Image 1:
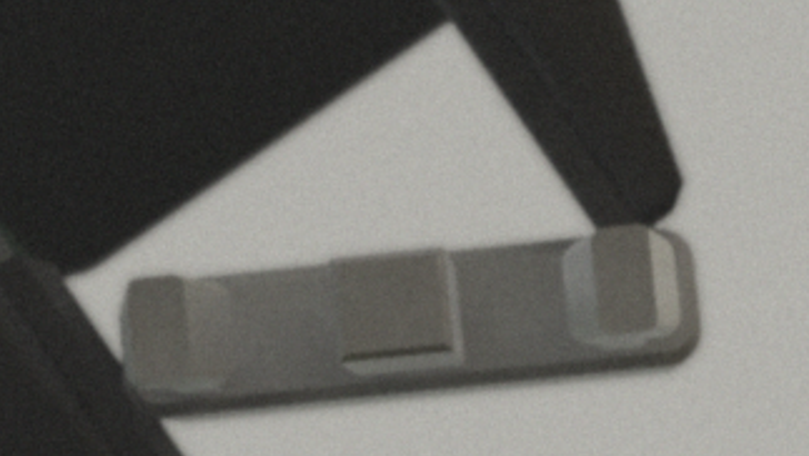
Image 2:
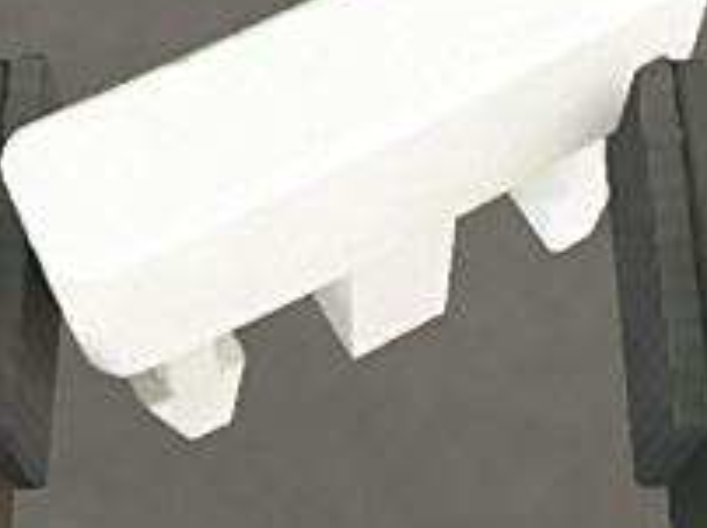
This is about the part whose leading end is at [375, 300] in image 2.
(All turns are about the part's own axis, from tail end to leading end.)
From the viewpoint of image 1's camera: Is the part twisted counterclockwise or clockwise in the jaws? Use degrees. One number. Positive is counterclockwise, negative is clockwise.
-28.8
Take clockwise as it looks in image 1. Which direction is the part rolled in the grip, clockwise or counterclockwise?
Clockwise
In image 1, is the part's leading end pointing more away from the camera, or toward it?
Toward
